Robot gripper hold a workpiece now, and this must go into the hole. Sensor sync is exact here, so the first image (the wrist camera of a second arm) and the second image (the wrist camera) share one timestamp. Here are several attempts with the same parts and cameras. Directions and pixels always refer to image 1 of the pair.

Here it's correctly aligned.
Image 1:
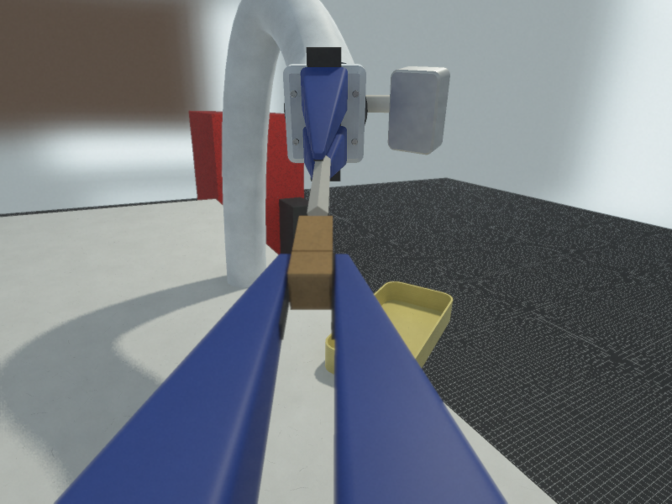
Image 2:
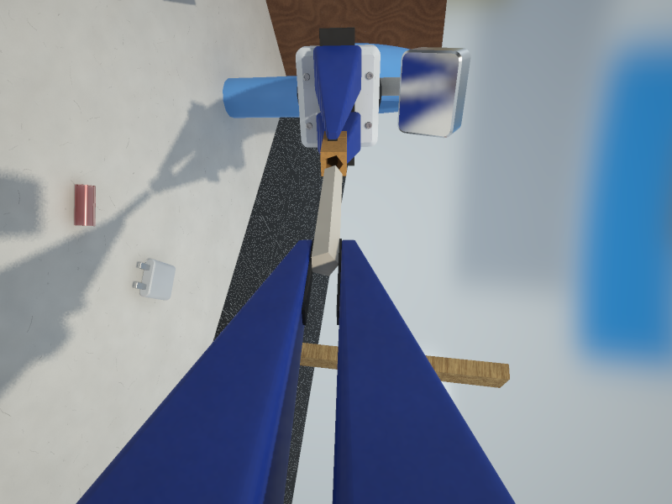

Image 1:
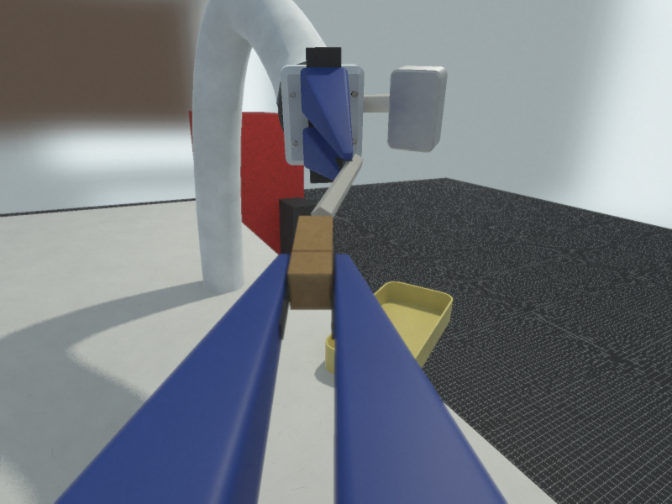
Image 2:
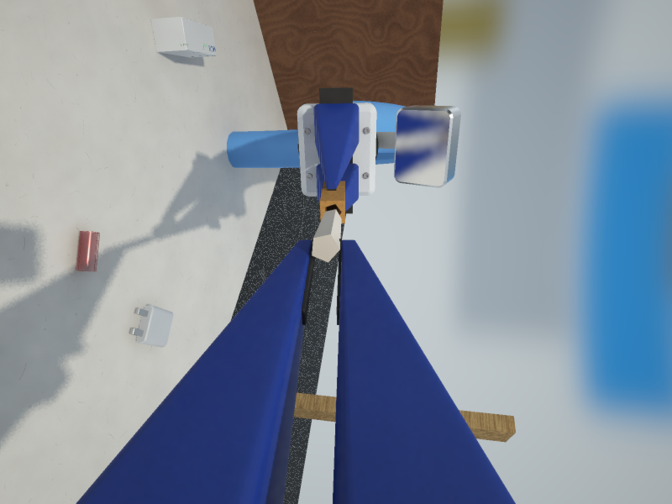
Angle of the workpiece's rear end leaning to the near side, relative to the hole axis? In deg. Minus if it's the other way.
2
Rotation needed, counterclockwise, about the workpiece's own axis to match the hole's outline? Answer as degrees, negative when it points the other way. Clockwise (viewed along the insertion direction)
6
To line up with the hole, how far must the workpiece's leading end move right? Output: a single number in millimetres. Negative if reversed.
-1
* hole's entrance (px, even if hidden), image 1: [316, 231]

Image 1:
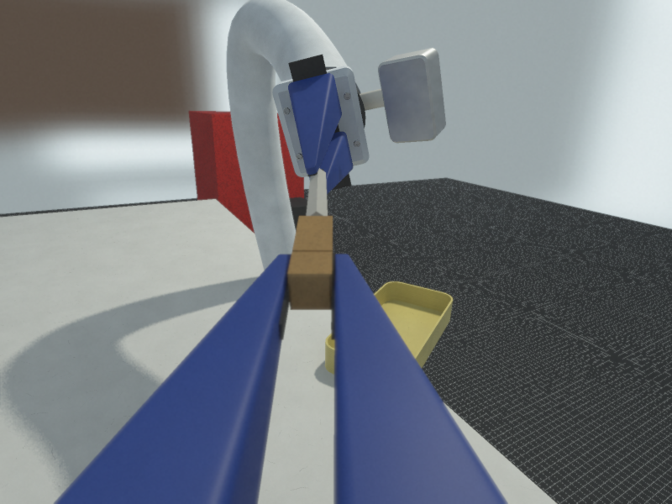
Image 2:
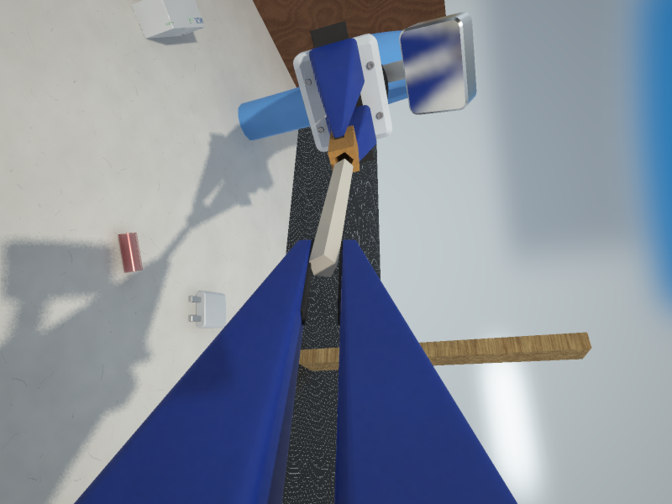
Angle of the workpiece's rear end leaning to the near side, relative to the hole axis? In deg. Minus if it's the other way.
-5
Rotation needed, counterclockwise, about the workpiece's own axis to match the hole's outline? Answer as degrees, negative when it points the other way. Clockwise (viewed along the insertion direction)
1
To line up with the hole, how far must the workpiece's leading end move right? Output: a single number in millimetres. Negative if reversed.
0
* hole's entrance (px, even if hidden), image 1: [316, 231]

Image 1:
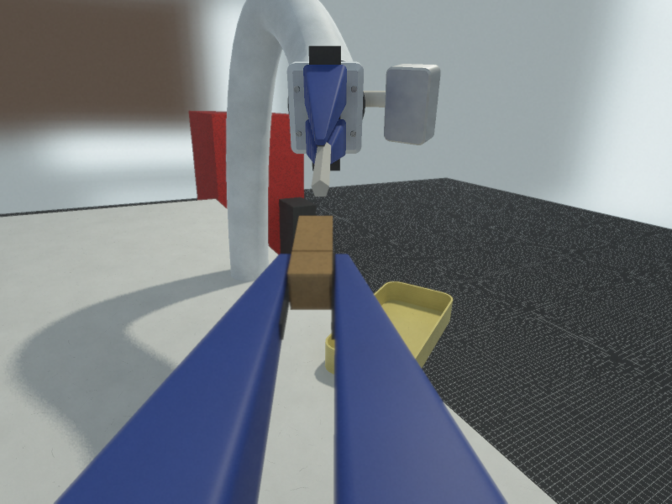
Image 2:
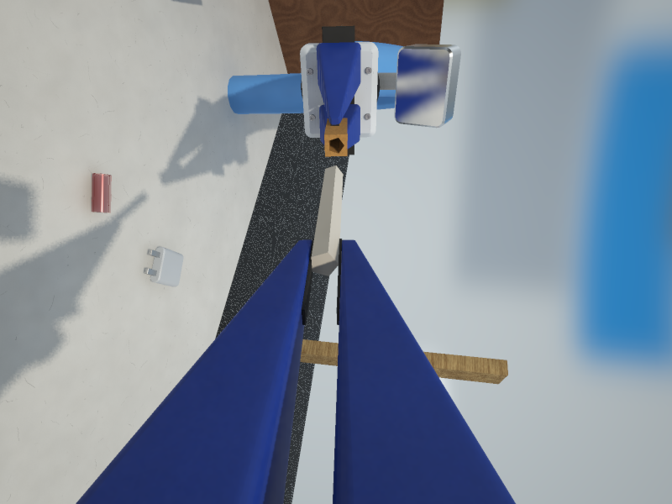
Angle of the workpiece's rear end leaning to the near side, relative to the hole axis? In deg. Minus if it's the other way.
0
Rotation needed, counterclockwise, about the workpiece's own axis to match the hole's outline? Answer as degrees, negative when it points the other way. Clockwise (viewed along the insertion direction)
0
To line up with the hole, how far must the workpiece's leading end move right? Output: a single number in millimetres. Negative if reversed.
0
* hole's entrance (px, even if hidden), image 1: [316, 231]
